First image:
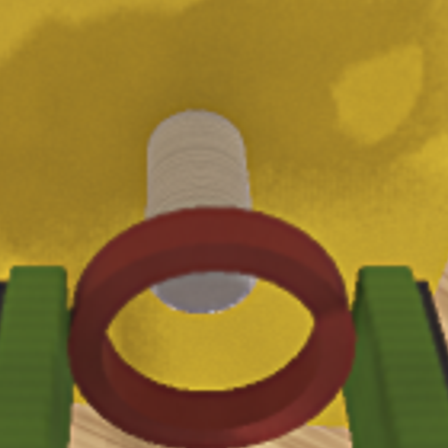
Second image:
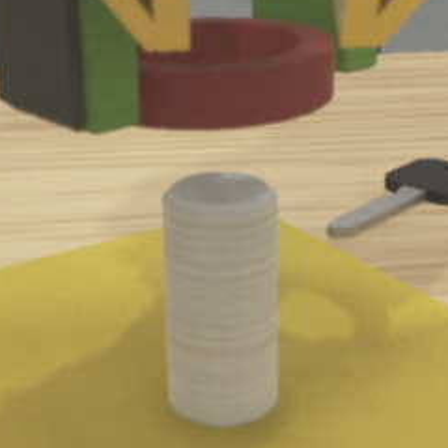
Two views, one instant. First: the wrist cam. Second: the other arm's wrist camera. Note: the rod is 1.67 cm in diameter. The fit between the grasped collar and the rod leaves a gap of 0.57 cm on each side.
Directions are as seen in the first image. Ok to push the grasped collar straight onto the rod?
Yes. It's lined up and straight, so push it straight on.
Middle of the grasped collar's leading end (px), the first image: (210, 317)
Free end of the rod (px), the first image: (202, 277)
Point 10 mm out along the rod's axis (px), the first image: (204, 324)
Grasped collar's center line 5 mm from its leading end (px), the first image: (211, 343)
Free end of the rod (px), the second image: (219, 187)
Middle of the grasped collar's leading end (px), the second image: (203, 93)
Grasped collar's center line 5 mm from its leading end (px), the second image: (202, 59)
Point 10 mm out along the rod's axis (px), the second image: (218, 119)
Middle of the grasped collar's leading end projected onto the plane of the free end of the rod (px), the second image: (204, 179)
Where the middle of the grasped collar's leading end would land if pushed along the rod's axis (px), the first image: (206, 257)
